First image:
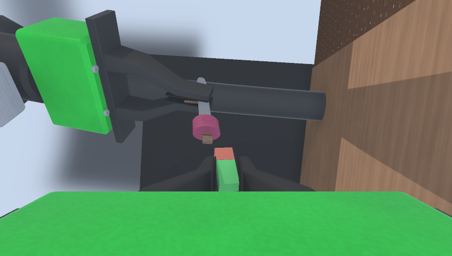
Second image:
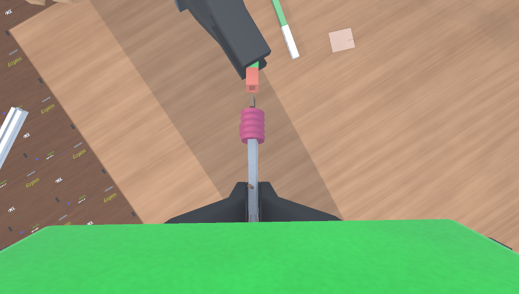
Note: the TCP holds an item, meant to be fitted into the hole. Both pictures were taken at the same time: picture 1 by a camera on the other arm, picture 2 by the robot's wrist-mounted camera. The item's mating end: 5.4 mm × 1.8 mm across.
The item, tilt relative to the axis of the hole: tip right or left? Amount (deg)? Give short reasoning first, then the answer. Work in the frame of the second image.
Tip at (252, 97)
50 mm back along its center line: (253, 211)
If it were straight, that would be at (253, 211)
The difference has a component of 0.0 px right
At about 2.42 px/mm, that's 0.0 / 2.42 = 0.0 mm
Its rear end leans asin(0.0 / 50) = 0° that way
Answer: 0°

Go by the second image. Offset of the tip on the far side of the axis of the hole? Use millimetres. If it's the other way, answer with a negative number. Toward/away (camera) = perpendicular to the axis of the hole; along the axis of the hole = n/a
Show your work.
The second image: tip at (252, 97), hole at (252, 88)
The first image: tip at (207, 142), hole at (223, 151)
Let g be the gap along the axis, d the offset away from the second image's camera, and s the offset to the right in the second image
s ≈ -0.1 mm
In the second image it looks 3.8 mm out along the axis: 0.92 g + 0.4 d = 3.8
In the first image it looks -7.6 mm across the axis (right is positive): 0.98 d - 0.19 s = -7.6
Solving: g = 7.5 mm, d = -7.8 mm
Answer: -7.8

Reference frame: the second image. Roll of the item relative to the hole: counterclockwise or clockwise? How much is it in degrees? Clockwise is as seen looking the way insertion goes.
counterclockwise, 6°

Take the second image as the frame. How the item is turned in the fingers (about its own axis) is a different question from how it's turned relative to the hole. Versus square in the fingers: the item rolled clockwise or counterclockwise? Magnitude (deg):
counterclockwise, 6°
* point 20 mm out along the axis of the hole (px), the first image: (219, 128)
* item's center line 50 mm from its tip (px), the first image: (202, 95)
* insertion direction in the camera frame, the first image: [0.13, 0.61, -0.78]
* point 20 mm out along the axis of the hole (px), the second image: (252, 128)
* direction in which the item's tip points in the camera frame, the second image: [-0.01, -0.98, 0.21]
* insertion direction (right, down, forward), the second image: [-0.01, -0.98, 0.21]
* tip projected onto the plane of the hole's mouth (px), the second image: (252, 81)
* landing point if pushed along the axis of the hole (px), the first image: (208, 152)

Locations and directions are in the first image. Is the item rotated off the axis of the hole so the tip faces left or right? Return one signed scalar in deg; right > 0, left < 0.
0
